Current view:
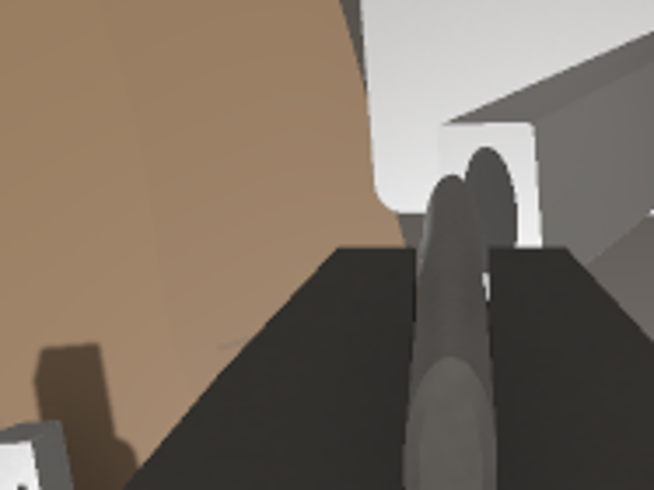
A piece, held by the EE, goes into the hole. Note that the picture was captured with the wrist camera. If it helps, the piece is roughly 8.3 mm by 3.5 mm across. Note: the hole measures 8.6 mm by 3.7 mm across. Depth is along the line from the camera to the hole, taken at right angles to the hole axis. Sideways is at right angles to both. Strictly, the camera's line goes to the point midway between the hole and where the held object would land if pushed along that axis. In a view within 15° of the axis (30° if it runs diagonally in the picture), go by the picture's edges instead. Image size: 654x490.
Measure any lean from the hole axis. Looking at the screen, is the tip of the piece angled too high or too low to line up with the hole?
Too high
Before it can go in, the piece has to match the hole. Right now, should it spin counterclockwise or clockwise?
counterclockwise
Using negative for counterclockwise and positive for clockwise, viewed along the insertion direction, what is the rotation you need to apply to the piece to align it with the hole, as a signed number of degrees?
-4.2°
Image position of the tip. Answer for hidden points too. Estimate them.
(452, 241)
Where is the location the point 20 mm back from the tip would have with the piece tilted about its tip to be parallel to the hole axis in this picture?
(299, 335)
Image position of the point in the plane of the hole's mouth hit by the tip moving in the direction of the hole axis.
(501, 211)
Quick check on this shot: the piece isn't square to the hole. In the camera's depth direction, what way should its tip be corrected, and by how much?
Toward the camera, 19.1°
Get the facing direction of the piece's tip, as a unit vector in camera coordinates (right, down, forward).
[0.00, -0.05, 1.00]
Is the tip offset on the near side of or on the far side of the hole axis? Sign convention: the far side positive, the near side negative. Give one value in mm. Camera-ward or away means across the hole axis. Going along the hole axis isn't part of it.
-0.7
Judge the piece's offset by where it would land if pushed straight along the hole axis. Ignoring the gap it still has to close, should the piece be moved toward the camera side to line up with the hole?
No
